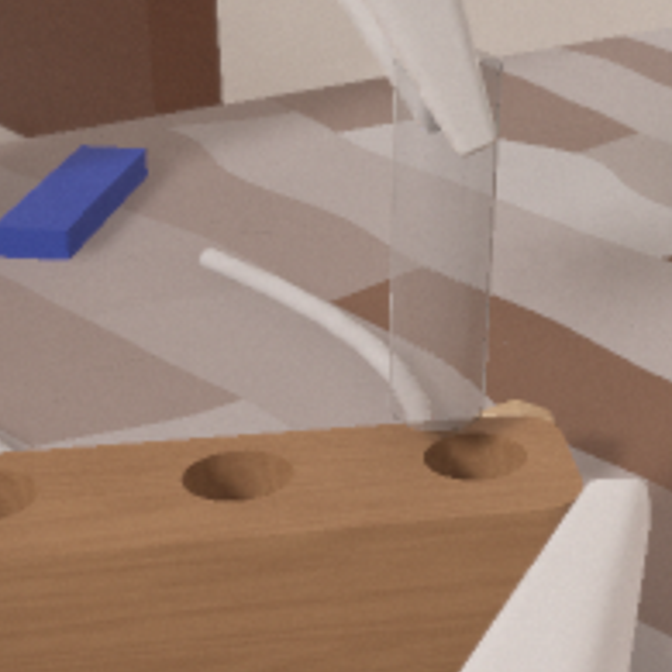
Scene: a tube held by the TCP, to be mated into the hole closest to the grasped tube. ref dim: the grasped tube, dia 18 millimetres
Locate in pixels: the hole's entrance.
x=475, y=456
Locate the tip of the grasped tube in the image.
x=436, y=408
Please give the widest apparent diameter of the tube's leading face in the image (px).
86 px
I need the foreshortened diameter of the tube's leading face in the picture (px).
47 px
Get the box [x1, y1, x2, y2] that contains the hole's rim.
[423, 432, 527, 480]
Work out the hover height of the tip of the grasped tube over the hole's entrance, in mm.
5.0 mm
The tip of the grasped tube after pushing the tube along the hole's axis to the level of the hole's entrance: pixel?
x=436, y=431
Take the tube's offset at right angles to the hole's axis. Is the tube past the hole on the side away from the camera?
Yes
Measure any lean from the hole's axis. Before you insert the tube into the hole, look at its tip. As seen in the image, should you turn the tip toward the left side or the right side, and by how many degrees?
The right side, 2.2 degrees
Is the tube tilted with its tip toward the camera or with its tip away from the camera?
It's tilted 8.2° with its tip away from the camera.
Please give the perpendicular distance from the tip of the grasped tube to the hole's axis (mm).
12.7 mm
